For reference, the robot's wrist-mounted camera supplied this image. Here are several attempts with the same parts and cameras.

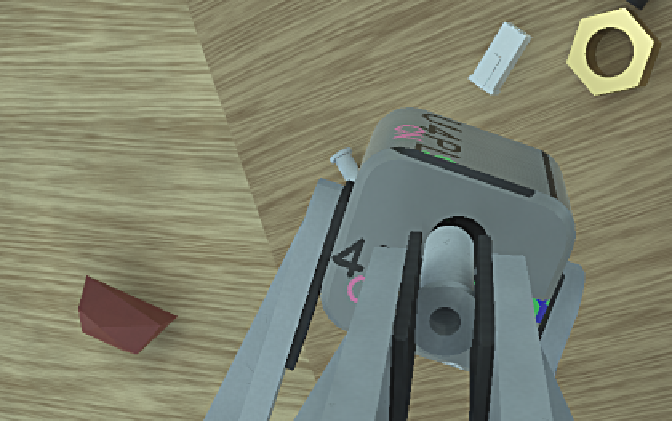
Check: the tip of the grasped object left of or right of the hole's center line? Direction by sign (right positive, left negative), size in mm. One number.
-1.6

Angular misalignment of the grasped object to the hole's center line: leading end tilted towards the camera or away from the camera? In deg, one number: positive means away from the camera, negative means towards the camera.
0

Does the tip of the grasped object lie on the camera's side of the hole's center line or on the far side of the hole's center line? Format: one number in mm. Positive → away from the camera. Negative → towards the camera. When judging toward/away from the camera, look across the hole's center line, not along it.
0.4

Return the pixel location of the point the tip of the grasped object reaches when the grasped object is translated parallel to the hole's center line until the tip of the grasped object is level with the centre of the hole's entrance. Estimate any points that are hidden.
[449, 246]

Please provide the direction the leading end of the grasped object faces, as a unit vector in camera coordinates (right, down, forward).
[0.06, -0.41, 0.91]

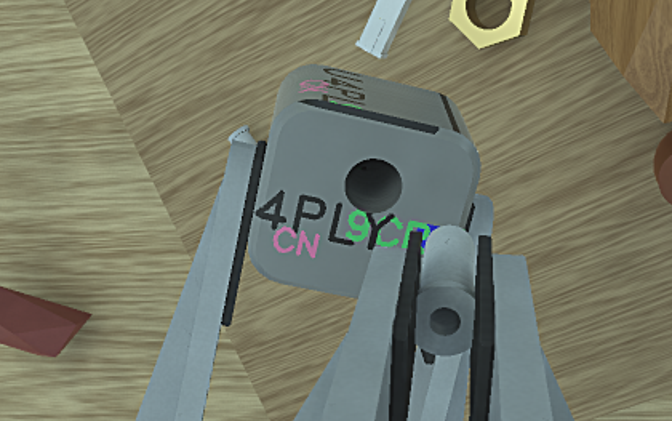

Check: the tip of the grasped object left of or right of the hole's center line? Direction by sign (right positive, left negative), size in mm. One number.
11.5

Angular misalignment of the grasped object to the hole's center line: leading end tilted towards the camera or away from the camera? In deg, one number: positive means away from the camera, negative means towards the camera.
2

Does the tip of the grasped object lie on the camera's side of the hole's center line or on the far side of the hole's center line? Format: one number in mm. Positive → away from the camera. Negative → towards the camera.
8.2

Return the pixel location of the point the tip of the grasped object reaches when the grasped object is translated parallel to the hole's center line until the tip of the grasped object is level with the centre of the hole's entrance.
[440, 214]

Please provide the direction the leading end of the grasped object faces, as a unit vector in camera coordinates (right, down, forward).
[0.06, -0.42, 0.91]

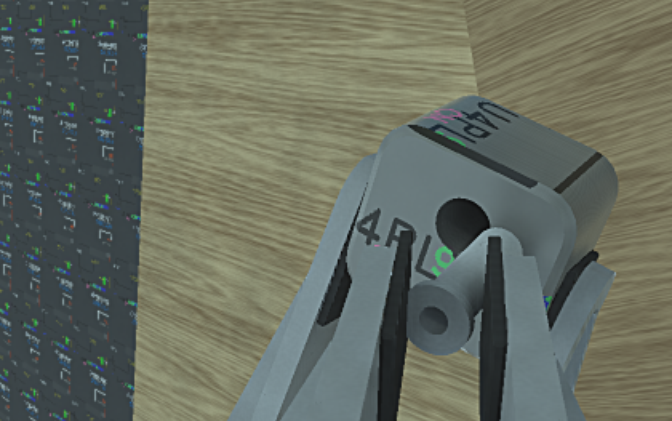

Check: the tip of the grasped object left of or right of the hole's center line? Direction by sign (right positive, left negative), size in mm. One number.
8.6

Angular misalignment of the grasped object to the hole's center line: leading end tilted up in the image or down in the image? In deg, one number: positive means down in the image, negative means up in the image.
-2

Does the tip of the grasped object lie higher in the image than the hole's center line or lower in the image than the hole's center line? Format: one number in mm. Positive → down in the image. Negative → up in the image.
1.8

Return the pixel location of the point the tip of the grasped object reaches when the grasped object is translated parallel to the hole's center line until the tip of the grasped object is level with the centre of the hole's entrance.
[507, 243]

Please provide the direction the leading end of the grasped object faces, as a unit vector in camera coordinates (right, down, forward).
[0.42, -0.39, 0.82]

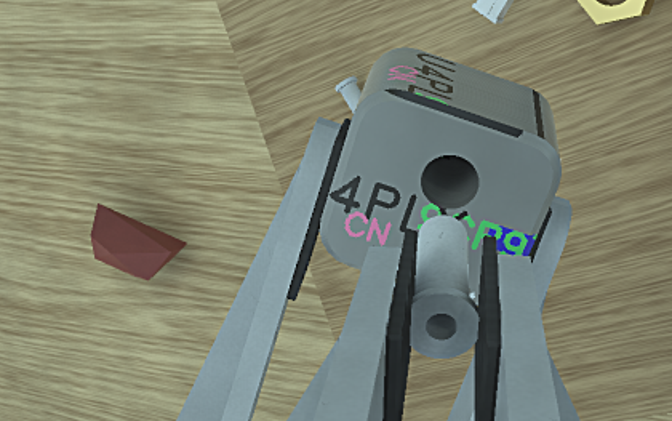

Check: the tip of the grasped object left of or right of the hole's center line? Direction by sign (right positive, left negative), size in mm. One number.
-0.3

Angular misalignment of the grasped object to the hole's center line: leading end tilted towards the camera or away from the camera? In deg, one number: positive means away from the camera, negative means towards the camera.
-1

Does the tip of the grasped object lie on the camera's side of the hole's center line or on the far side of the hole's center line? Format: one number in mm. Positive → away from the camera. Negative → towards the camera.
4.5

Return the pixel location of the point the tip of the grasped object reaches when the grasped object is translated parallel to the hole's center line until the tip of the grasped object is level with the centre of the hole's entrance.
[446, 204]

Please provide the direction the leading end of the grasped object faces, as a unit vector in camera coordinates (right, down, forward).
[0.04, -0.51, 0.86]

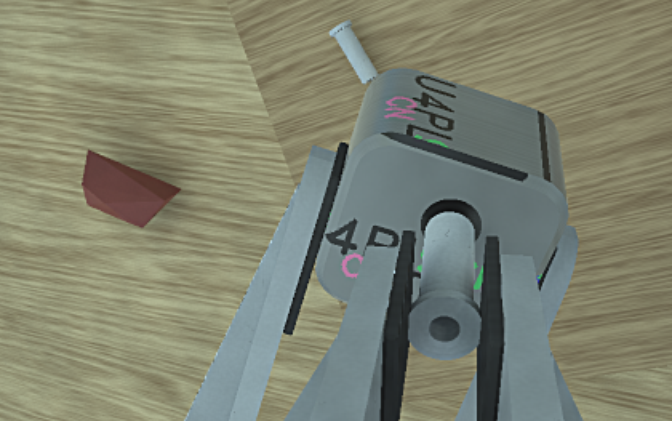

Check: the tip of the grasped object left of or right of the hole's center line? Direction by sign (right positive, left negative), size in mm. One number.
-0.1

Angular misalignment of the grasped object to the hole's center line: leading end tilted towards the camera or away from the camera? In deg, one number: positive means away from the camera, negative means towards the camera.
2

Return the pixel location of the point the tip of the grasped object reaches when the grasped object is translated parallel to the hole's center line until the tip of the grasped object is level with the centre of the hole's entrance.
[450, 225]

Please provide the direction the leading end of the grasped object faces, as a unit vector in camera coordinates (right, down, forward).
[0.06, -0.54, 0.84]

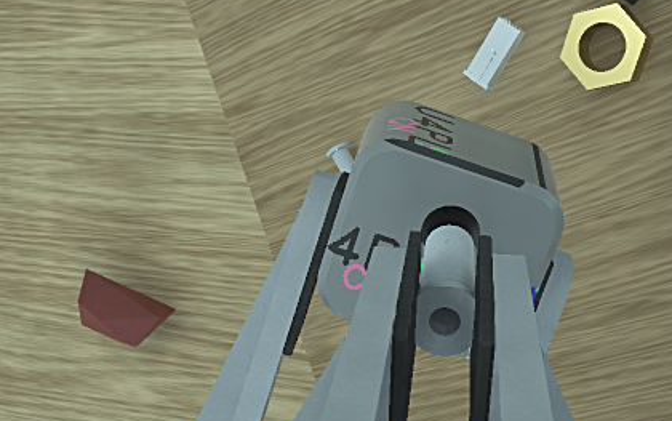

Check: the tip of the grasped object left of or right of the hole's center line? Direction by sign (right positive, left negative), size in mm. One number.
0.0

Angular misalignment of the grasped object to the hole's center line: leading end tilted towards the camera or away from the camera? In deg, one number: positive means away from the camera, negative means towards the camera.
0

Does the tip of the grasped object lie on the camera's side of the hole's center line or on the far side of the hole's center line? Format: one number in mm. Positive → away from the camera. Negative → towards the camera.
0.0

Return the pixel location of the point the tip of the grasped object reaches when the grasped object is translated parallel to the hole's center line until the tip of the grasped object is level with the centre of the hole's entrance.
[450, 233]

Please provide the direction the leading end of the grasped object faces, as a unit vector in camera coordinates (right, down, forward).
[0.06, -0.42, 0.91]

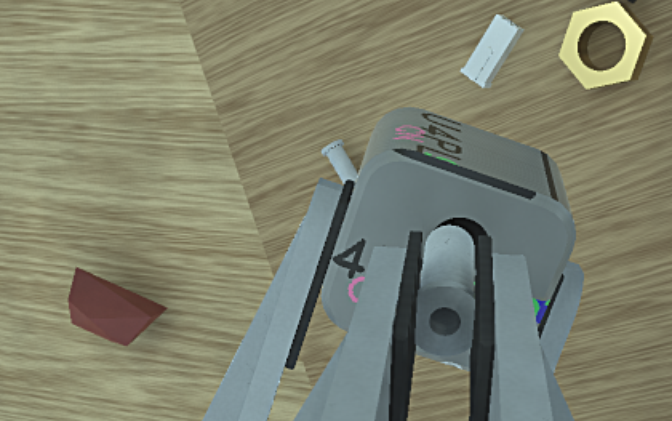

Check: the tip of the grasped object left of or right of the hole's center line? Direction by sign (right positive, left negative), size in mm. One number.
-1.7

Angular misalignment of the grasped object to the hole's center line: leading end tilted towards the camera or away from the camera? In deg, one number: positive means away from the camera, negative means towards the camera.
0

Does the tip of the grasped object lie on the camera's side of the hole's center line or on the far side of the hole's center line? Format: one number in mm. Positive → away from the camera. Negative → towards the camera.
-0.2

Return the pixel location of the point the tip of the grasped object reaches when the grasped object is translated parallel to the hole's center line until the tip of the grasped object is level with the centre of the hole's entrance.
[449, 244]

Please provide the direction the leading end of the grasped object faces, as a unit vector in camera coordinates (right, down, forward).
[0.06, -0.42, 0.91]
